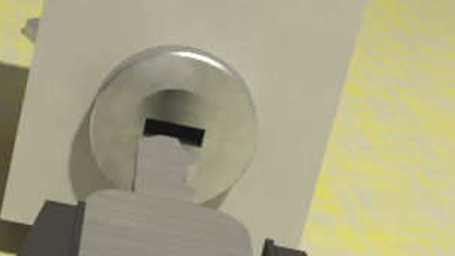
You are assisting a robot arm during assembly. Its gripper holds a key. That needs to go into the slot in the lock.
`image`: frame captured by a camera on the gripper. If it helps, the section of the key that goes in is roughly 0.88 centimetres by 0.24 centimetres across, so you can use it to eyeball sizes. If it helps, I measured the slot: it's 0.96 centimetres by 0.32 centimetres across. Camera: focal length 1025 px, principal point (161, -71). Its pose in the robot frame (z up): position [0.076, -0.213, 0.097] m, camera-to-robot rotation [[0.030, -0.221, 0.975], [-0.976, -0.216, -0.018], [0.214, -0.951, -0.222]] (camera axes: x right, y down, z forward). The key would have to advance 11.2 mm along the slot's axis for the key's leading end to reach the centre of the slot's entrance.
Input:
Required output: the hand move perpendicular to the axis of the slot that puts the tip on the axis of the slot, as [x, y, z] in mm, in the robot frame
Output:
[0.1, -1.8, -2.9]

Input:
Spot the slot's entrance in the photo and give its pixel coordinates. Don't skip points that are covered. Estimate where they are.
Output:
(173, 132)

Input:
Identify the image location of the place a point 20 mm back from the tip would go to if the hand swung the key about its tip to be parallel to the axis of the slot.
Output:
(167, 211)

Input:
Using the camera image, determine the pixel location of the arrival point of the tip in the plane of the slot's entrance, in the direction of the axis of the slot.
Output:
(167, 113)

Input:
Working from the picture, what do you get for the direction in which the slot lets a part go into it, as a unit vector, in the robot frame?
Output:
[1.00, 0.03, 0.00]

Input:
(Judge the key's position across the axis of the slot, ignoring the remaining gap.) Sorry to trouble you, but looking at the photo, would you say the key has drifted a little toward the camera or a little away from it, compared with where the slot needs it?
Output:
toward

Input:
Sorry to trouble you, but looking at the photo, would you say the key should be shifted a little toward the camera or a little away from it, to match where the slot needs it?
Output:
away

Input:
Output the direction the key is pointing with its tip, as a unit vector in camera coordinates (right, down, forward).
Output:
[0.02, -0.23, 0.97]

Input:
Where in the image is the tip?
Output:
(167, 144)

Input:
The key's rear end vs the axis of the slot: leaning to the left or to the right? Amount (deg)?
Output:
1° left

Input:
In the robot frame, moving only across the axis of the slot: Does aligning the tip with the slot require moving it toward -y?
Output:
yes

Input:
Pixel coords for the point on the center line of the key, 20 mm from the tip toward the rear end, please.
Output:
(165, 210)

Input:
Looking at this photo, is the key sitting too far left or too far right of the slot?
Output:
It's sitting too far left.

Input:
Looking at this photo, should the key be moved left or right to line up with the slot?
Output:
It should be moved right.
